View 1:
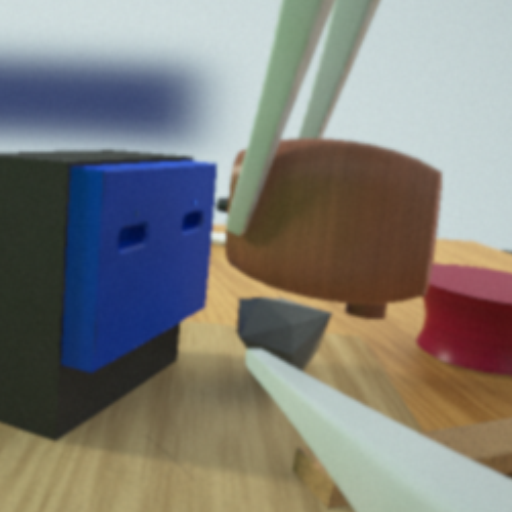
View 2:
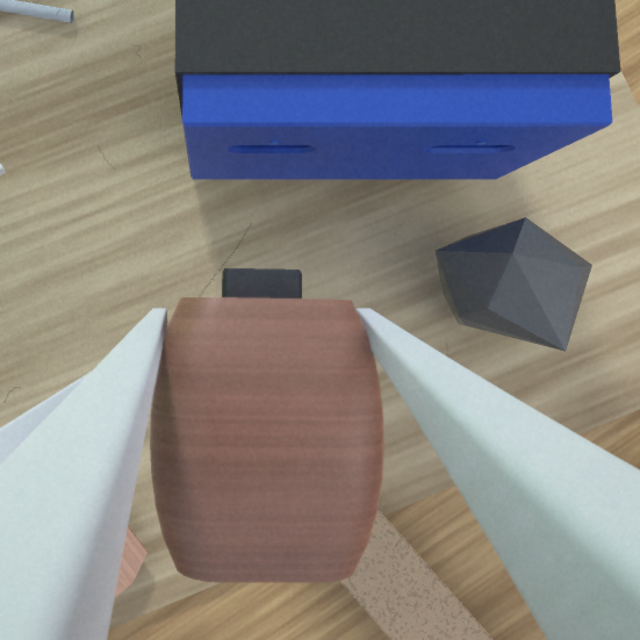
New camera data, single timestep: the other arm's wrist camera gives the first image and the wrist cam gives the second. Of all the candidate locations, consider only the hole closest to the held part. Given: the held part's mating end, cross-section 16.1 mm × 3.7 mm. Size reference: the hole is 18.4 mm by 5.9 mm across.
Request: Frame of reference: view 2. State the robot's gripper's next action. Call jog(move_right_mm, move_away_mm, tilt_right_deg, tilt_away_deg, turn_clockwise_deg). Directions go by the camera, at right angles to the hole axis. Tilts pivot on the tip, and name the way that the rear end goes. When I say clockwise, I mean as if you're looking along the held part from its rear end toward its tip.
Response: jog(2.3, 13.2, 1, 0, -3)
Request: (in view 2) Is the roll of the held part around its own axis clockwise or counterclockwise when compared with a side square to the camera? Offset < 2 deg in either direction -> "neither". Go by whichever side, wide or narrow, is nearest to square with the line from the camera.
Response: clockwise
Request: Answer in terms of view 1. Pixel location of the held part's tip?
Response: (226, 203)
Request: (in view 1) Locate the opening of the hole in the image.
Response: (134, 237)
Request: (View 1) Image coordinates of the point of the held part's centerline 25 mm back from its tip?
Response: (319, 215)
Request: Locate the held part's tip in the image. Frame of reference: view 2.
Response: (262, 269)
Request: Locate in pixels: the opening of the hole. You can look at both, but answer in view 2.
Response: (271, 149)
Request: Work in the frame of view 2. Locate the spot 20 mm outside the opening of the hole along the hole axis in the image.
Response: (272, 237)
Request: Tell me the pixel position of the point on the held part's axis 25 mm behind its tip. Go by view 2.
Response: (261, 396)
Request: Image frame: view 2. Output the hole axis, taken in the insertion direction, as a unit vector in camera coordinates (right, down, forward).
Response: [0.00, -0.99, 0.13]
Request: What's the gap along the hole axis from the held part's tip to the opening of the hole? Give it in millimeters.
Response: 27.9 mm
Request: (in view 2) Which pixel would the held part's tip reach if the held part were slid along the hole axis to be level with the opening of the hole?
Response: (260, 134)
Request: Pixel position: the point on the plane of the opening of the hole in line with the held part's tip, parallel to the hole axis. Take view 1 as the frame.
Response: (131, 192)
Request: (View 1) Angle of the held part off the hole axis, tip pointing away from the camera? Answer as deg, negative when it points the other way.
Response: 1
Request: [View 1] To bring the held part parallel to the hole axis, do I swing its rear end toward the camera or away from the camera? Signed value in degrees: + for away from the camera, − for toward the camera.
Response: 1
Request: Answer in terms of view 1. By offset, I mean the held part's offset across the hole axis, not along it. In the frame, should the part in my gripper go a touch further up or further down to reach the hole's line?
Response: down
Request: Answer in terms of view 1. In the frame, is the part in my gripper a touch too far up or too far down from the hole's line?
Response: up
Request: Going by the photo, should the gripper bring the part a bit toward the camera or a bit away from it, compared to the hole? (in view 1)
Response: A bit away from the camera, 5.2 mm.
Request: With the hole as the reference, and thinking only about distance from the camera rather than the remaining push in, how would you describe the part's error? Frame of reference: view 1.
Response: Closer to the camera than the target
